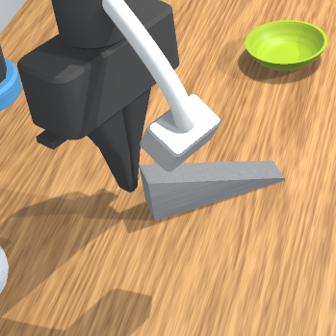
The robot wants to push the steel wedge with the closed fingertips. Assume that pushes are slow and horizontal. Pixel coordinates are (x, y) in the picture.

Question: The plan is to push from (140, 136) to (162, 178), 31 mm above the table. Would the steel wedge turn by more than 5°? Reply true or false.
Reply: true
